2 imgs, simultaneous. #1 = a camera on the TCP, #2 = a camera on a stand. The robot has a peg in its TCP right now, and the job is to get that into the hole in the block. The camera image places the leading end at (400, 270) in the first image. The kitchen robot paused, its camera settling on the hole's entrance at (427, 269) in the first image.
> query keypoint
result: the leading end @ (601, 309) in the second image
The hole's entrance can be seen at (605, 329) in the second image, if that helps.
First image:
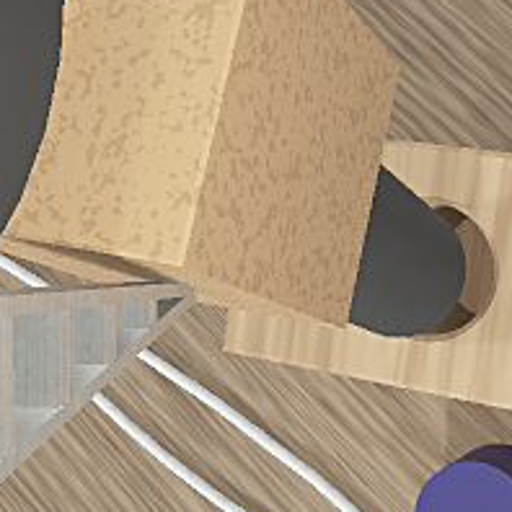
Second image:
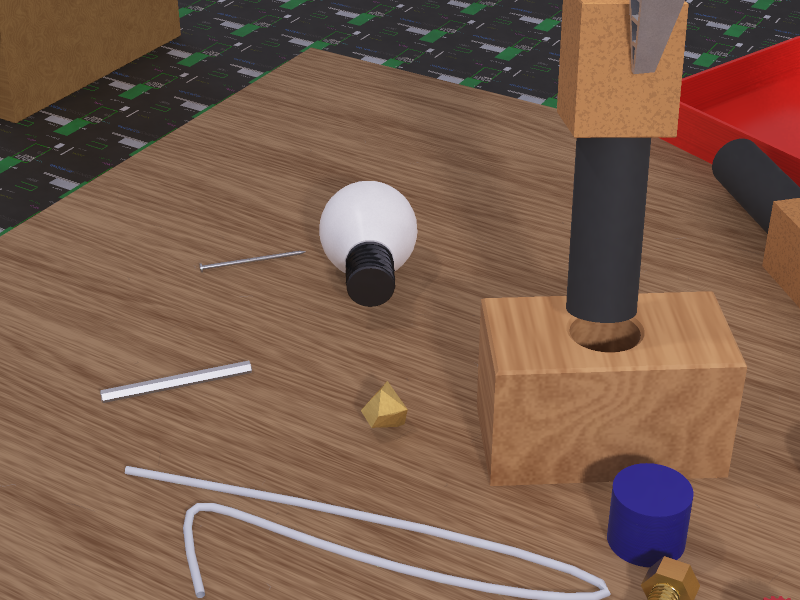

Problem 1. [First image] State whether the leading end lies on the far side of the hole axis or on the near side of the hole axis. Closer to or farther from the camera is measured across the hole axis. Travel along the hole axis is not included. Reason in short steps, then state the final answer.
The first image: leading end at (400, 270), hole at (427, 269)
The second image: leading end at (601, 309), hole at (605, 329)
Let g be the gap along the axis, d the offset away from the first image's camera, and s the offset downward in the first image
s ≈ -0.2 mm
In the first image it looks 6.3 mm out along the axis: 0.32 g + 0.95 d = 6.3
In the second image it looks 8.7 mm out along the axis: 0.83 g - 0.25 d - 0.51 s = 8.7
Solving: g = 11.2 mm, d = 2.9 mm
=> Far side
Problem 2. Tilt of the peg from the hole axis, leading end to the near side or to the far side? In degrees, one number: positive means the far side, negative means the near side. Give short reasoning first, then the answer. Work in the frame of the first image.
Leading end at (400, 270)
50 mm back along its center line: (324, 223)
If it were straight, that would be at (309, 276)
The difference has a component of 16.4 px to the near side
At about 4.87 px/mm, that's 16.4 / 4.87 = 3.4 mm
Its back end leans asin(3.4 / 50) = 4° that way, so its leading end points to the far side
=> 4
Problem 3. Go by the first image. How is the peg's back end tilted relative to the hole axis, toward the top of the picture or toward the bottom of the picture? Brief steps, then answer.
Leading end at (400, 270)
50 mm back along its center line: (324, 223)
If it were straight, that would be at (309, 276)
The difference has a component of 52.0 px toward the top of the picture
At about 5.33 px/mm, that's 52.0 / 5.33 = 9.8 mm
Its back end leans asin(9.8 / 50) = 11° that way, so its leading end points toward the bottom of the picture
=> Up
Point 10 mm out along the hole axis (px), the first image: (413, 270)
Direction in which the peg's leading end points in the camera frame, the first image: [0.32, 0.22, 0.92]
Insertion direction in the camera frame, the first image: [0.38, 0.02, 0.92]
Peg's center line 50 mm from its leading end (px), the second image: (609, 200)
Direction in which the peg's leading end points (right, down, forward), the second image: [-0.01, 0.93, 0.37]
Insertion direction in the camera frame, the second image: [0.00, 0.83, 0.55]
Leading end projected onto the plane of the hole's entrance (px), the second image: (599, 330)
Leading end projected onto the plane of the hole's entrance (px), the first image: (416, 269)
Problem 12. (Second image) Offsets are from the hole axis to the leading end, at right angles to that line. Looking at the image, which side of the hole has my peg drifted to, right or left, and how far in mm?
Left, 2.7 mm
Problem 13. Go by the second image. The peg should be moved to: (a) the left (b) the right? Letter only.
b
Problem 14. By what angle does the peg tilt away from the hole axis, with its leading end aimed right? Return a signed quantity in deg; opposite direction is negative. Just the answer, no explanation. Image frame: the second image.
1
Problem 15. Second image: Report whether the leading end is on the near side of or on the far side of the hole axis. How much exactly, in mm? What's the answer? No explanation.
Near side, 1.1 mm
